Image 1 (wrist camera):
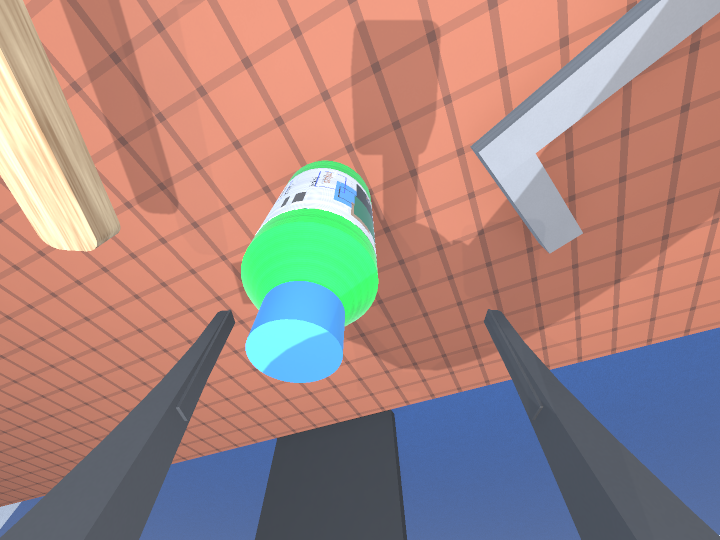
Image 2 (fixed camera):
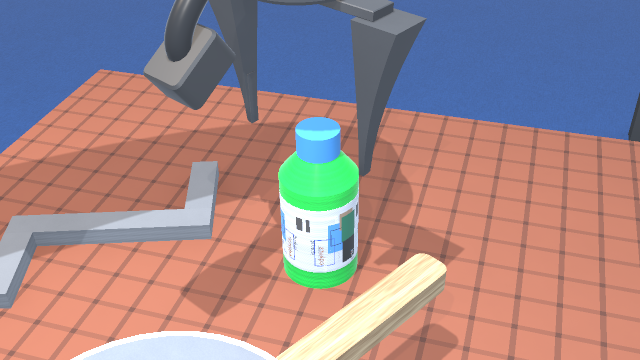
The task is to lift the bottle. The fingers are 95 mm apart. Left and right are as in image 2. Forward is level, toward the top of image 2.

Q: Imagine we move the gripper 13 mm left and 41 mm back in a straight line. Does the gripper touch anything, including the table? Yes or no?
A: No
